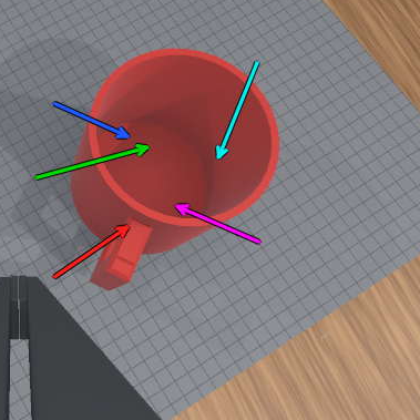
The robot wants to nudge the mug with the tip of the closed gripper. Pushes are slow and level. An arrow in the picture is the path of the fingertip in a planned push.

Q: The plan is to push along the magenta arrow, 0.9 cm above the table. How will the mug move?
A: It slides along with almost no turn.
